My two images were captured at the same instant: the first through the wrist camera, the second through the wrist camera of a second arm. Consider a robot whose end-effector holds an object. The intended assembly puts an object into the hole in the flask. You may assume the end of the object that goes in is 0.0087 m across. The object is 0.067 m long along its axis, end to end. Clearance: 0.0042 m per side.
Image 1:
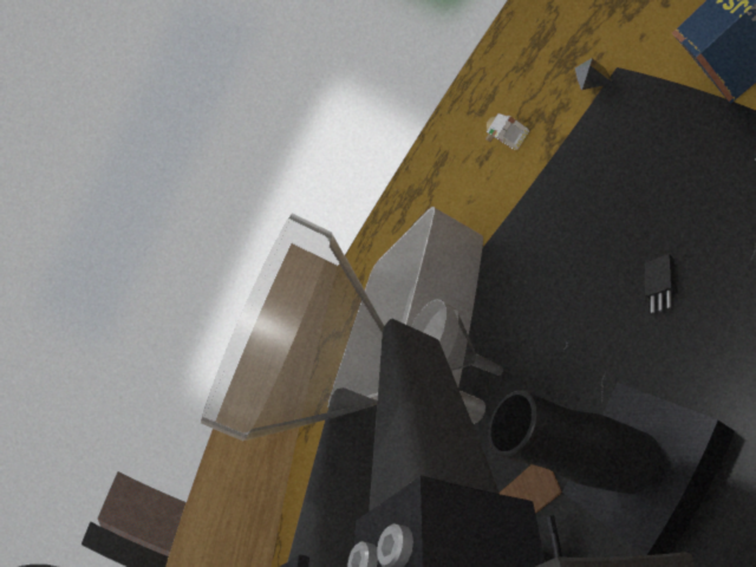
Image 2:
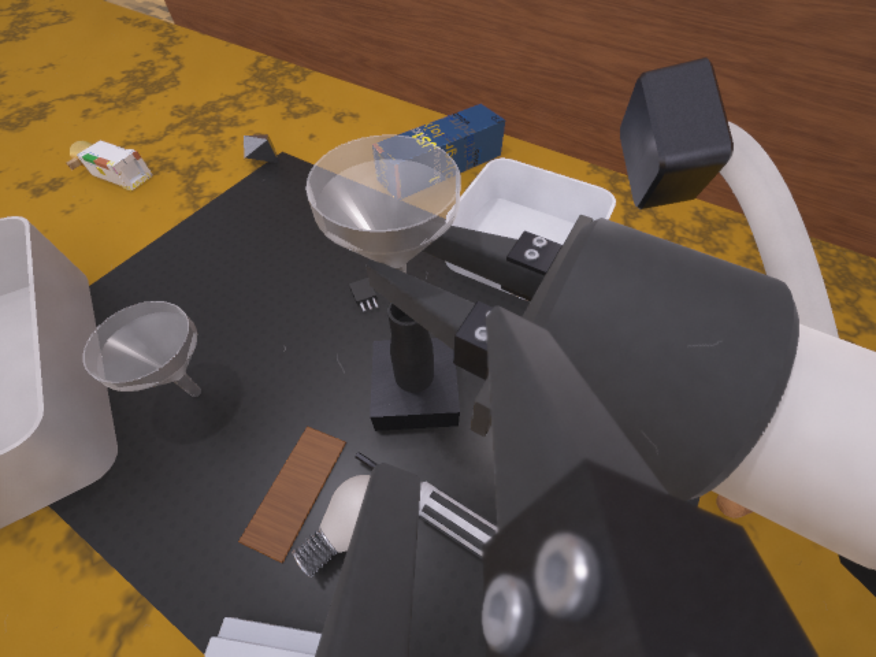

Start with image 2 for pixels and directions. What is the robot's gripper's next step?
It's lined up and straight, so push it straight in.
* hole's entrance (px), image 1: (510, 422)
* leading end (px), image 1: (477, 411)
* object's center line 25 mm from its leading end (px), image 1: (401, 383)
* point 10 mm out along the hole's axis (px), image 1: (484, 413)
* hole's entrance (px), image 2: (407, 308)
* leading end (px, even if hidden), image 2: (400, 296)
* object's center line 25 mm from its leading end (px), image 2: (395, 261)
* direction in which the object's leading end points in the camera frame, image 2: [-0.01, 0.57, 0.82]
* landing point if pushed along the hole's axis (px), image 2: (401, 309)
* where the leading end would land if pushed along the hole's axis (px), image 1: (504, 421)
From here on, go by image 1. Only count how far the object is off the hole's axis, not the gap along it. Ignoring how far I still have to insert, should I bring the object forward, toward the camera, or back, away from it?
I should bring it forward.
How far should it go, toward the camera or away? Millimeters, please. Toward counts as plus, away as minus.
+3.0 mm
